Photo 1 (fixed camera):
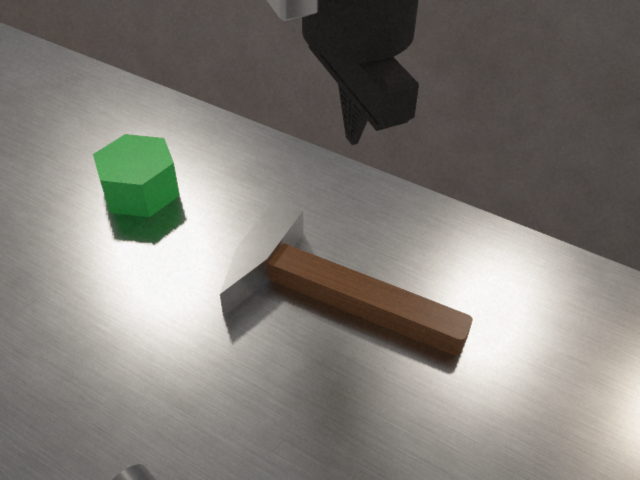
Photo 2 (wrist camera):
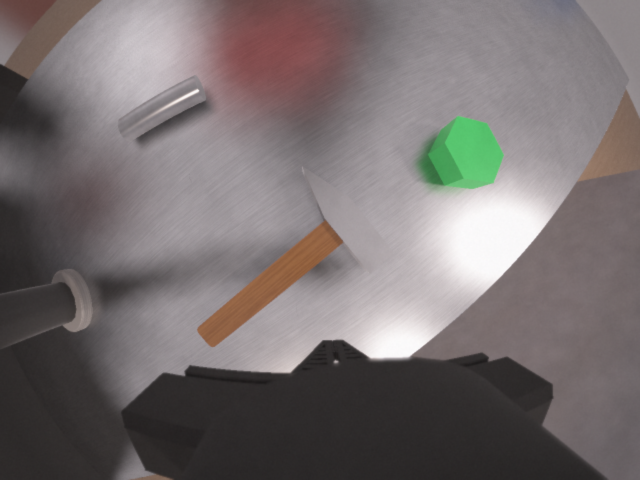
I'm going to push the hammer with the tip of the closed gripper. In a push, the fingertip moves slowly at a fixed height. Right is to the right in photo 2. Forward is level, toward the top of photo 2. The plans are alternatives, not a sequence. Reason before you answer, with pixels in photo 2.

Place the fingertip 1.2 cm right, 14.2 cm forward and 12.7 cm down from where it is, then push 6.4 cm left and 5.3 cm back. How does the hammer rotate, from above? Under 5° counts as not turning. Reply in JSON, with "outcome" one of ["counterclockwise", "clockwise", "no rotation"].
Center of mass: (340, 230)
Path: (334, 153) to (270, 203)
Looking along the push, its line passes 6.4 cm right of the center of mass.
Pushing on the right turns it counterclockwise.
Answer: {"outcome": "counterclockwise"}

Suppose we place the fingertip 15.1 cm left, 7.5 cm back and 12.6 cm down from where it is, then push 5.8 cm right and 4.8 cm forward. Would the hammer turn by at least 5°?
Center of mass: (340, 230)
Path: (190, 353) to (234, 317)
The line of the push goes through the center of mass.
That leaves almost no lever to turn it.
Answer: No

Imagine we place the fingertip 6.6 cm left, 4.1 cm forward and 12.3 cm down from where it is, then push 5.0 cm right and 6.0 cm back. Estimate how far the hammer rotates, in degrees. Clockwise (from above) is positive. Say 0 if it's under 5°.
Center of mass: (340, 230)
Path: (256, 253) to (306, 313)
Looking along the push, its line passes 7.8 cm right of the center of mass.
Pushing on the right turns it counterclockwise.
Answer: -40

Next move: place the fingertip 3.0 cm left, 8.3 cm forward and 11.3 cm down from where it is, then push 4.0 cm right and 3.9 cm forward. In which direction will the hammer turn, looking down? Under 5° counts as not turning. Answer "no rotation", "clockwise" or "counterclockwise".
Center of mass: (340, 230)
Path: (292, 209) to (334, 169)
Looking along the push, its line passes 4.6 cm left of the center of mass.
Pushing on the left turns it clockwise.
Answer: clockwise

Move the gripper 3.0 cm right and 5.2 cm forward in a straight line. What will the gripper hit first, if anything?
Path of the gripper's tip: (332, 344) to (390, 247)
Height above the table: 13.3 cm to 13.3 cm
Nothing is in the way.
Answer: Nothing

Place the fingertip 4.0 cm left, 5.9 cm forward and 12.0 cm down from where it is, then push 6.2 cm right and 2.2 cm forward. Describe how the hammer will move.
Center of mass: (340, 230)
Path: (282, 234) to (346, 212)
Looking along the push, its line passes 1.5 cm left of the center of mass.
Pushing on the left turns it clockwise.
Answer: It slides, and turns clockwise by about 20° (seen from above).
